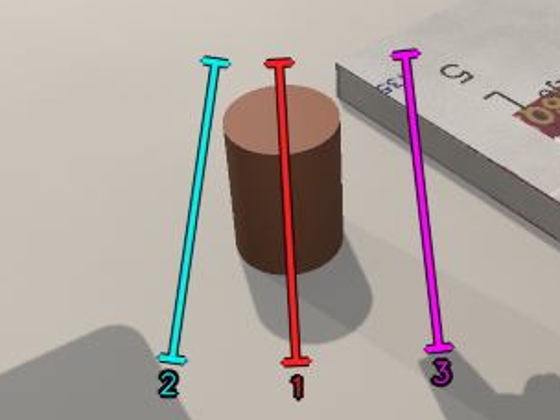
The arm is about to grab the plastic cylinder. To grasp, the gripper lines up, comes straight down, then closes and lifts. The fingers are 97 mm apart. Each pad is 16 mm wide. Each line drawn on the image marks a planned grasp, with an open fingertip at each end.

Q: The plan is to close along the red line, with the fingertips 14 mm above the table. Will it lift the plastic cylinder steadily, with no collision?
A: Yes.
